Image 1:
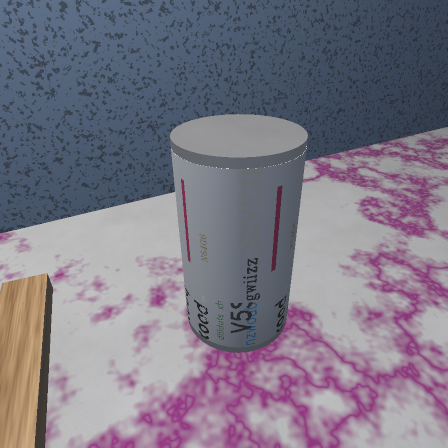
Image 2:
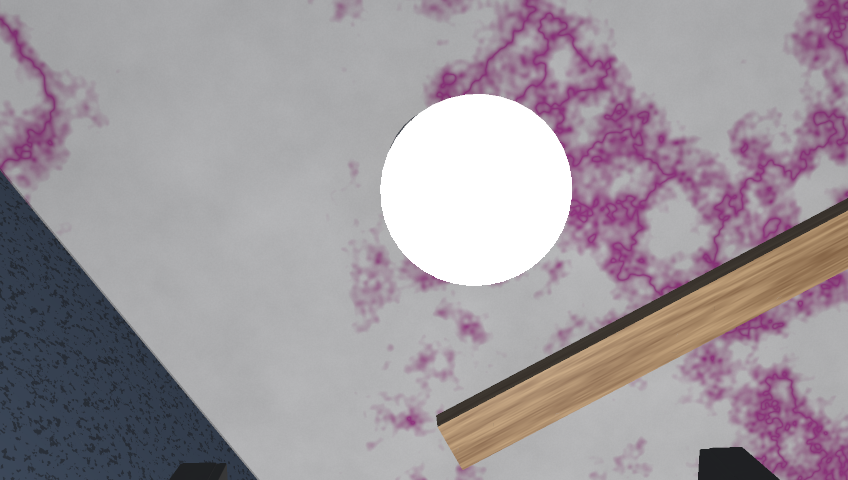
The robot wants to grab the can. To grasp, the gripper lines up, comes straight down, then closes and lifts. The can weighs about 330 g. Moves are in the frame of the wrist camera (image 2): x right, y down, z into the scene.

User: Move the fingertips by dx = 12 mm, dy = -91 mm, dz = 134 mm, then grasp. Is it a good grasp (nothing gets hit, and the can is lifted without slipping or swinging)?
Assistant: No.
